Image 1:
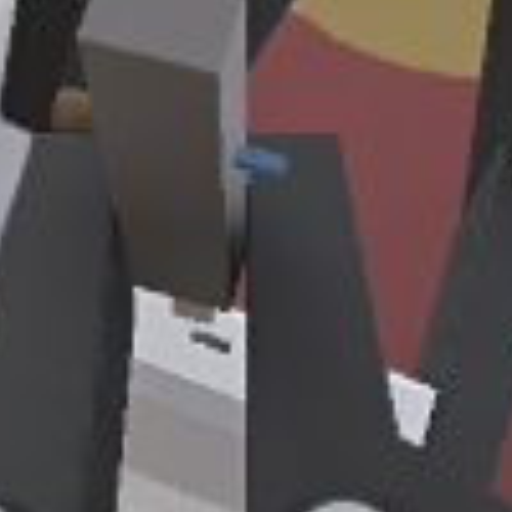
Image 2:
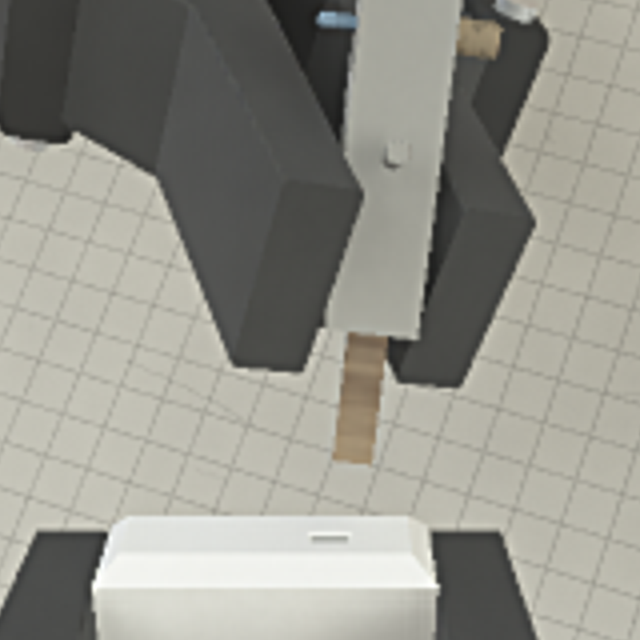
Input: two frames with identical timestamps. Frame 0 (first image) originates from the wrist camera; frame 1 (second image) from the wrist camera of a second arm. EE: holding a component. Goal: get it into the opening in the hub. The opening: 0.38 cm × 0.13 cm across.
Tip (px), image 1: [194, 315]
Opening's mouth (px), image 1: [210, 340]
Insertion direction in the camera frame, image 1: [-0.21, 0.60, 0.77]
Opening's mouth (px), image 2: [330, 537]
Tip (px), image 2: [352, 462]
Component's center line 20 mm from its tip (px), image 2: [380, 230]
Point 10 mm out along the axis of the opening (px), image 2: [330, 435]
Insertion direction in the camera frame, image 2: [0.00, 0.86, 0.51]
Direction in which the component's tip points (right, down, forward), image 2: [-0.12, 0.97, 0.23]
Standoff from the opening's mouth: 6 mm
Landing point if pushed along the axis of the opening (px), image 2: [351, 526]
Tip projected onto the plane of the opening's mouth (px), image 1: [181, 352]

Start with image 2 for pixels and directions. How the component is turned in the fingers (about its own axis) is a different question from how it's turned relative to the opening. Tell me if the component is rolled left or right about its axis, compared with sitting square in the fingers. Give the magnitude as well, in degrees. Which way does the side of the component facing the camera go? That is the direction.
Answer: Unclear from this view: probably between 28° left and 8° right. A closer look or another angle would help.

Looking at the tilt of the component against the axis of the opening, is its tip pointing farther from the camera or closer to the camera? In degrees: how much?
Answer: 17° closer

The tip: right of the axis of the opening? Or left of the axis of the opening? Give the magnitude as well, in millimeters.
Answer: 2 mm right

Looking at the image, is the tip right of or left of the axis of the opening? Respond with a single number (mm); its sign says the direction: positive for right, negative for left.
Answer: 2

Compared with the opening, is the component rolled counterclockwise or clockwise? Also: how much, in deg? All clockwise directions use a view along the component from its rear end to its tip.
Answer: Hard to tell from this view: probably between 25° clockwise and 11° counterclockwise. I'd look again from closer, or from another side.

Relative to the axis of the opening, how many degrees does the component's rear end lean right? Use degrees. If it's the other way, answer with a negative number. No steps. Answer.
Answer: 6

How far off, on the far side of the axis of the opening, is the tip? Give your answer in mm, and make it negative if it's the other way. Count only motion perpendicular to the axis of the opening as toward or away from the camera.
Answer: 2

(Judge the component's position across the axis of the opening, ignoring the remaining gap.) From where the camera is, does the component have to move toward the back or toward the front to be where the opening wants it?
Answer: front
